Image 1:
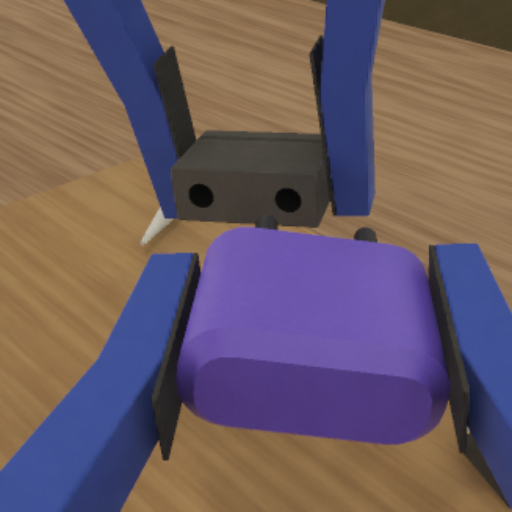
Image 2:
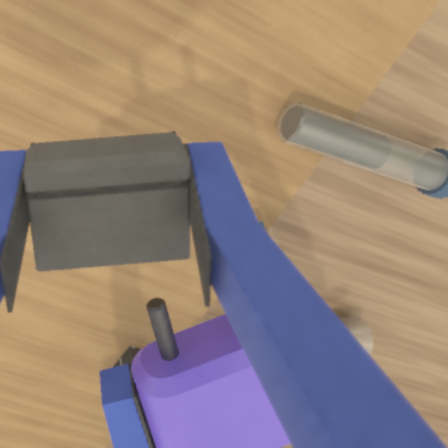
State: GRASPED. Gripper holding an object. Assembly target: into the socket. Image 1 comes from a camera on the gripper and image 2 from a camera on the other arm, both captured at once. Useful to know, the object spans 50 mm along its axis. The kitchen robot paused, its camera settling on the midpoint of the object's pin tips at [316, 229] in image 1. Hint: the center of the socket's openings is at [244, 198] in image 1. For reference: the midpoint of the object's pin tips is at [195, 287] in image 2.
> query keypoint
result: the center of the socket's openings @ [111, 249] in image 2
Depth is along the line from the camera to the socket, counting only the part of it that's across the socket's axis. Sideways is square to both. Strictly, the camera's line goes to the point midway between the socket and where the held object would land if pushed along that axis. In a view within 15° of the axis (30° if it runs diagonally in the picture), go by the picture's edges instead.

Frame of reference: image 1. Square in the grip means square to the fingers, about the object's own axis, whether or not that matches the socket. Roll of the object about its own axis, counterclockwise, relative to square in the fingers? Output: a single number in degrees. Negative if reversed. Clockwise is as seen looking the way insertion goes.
-10
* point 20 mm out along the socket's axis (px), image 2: [116, 323]

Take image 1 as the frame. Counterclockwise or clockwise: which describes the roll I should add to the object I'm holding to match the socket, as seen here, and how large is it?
Counterclockwise, 10°.

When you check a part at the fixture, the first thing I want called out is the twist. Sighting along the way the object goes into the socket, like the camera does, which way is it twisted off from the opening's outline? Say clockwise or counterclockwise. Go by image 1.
clockwise
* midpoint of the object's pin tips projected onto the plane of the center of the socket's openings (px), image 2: [195, 241]
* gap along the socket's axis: 12.0 mm

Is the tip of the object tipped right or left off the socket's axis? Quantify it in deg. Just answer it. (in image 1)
10° left

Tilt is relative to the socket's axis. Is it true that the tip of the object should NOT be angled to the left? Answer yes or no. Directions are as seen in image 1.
yes
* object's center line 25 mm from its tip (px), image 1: [314, 301]
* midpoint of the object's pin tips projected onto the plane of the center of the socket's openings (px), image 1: [328, 203]

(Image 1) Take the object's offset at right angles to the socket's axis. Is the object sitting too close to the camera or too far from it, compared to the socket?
Too close

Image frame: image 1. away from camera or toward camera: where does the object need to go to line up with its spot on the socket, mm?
away from camera, 8.7 mm

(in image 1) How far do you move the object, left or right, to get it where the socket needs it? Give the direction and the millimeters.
15.7 mm left

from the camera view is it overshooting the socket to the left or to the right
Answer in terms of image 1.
to the right
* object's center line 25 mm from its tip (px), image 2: [215, 369]
